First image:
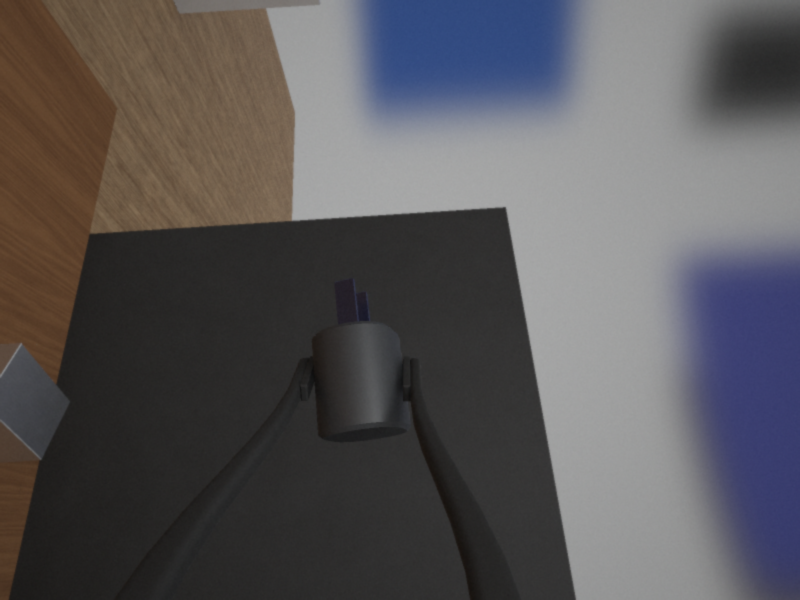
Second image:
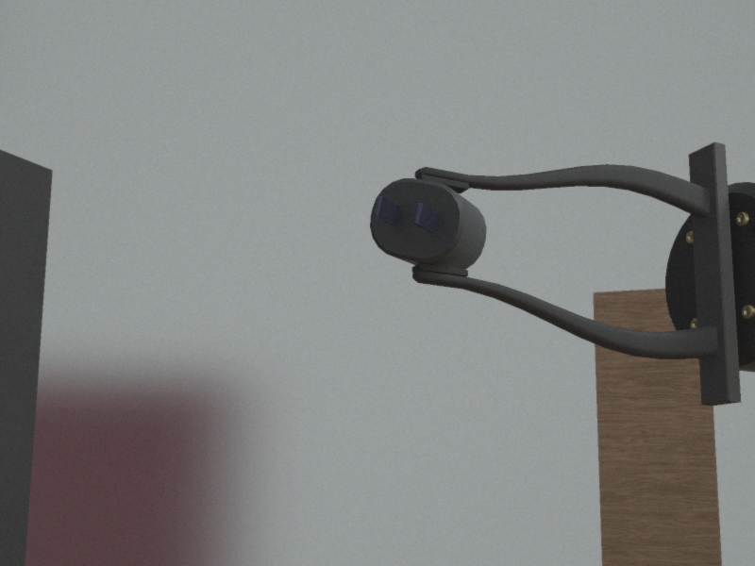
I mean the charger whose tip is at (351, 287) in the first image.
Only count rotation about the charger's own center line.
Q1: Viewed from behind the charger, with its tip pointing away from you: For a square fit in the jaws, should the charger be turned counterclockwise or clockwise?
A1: clockwise

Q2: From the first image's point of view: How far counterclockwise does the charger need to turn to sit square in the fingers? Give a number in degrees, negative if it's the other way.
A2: -14

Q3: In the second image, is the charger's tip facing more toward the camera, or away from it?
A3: toward
